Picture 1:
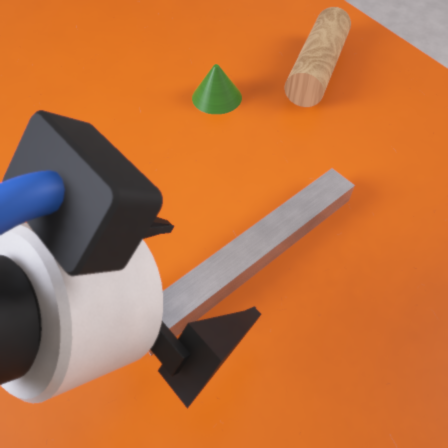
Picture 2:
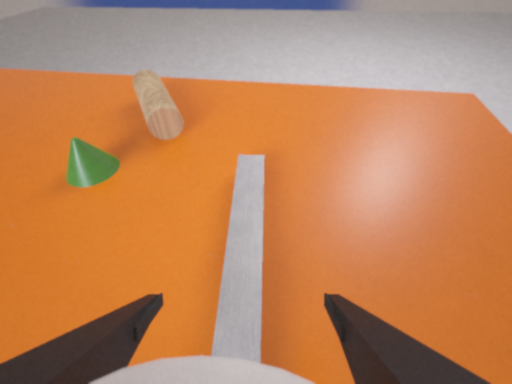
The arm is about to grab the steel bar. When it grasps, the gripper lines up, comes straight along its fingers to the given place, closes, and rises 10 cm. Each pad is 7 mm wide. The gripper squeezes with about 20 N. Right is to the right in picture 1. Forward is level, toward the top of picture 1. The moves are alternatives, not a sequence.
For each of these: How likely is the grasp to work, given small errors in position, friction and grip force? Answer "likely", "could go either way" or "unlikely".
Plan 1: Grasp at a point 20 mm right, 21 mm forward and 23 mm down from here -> could go either way
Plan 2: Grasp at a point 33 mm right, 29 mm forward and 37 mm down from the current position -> likely
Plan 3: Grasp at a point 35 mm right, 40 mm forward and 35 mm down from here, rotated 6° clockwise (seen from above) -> likely
